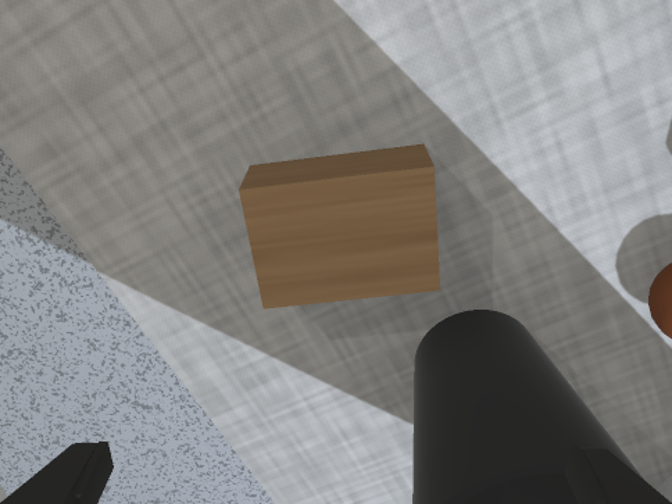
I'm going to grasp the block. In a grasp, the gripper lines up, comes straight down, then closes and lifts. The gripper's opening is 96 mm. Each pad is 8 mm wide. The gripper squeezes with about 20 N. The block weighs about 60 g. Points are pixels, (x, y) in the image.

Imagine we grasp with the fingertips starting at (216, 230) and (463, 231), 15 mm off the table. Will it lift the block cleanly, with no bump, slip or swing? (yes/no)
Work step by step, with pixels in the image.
Way in: clear.
The fingers overlap it by 15 mm from their tips.
Width at the pads: 69 mm
Once gripped, the pads press on it about 5° from head-on.
Weight: about 60 g
Center of mass: (343, 226), 2 mm horizontally from the middle of where it's gripped
The pads can hold that.
Answer: yes
